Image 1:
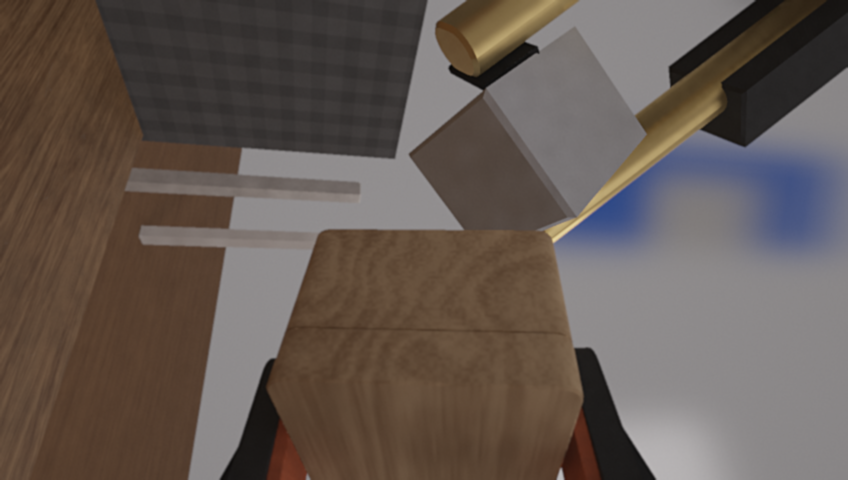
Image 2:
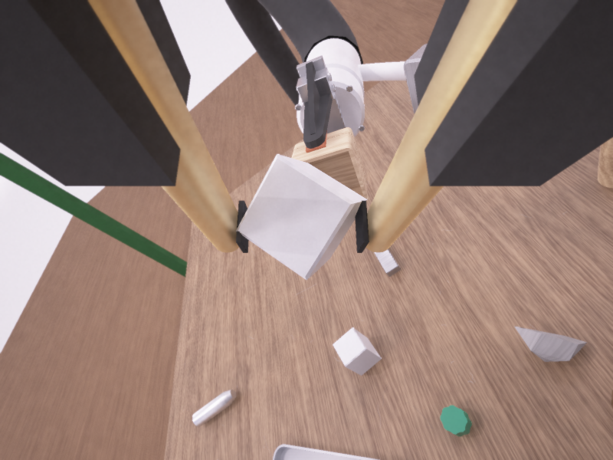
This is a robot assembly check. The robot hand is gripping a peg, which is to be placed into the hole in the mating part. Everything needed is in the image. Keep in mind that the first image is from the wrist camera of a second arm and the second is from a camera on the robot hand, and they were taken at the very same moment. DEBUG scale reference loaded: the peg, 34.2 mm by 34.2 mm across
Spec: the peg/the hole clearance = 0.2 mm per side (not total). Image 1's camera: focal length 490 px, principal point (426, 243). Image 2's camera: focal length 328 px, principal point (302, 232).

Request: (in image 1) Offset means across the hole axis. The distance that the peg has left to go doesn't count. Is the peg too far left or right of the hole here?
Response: right
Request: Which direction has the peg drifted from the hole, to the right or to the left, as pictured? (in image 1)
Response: It has drifted to the right.
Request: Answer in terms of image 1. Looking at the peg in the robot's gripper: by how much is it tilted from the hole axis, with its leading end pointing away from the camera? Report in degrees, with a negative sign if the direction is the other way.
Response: 1
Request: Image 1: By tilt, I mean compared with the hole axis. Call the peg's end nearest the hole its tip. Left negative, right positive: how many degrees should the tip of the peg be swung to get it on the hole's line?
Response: 35°
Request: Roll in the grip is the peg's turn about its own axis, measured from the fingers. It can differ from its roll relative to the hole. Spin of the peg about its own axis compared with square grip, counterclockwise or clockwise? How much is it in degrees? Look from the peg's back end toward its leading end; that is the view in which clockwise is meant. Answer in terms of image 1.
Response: 31 degrees clockwise
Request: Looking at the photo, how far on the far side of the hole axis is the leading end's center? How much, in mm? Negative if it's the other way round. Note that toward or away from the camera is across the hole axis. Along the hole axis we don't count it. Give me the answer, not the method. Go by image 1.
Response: -0.4
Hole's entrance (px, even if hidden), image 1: (435, 308)
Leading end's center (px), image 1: (481, 184)
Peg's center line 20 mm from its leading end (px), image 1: (523, 147)
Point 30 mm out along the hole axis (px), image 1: (441, 208)
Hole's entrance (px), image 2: (328, 184)
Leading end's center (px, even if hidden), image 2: (319, 211)
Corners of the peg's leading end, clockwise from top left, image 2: (309, 166), (364, 200), (329, 254), (278, 220)
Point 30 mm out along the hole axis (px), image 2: (326, 214)
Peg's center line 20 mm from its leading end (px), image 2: (308, 213)
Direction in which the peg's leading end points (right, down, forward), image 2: [0.29, -0.12, 0.95]
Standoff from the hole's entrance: 38.8 mm
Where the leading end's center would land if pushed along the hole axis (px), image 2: (324, 171)
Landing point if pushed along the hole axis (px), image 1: (486, 307)
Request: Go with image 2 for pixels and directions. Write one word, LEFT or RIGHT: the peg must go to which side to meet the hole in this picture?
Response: RIGHT
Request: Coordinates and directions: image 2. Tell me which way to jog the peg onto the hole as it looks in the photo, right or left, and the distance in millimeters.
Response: Right, 3.5 millimeters
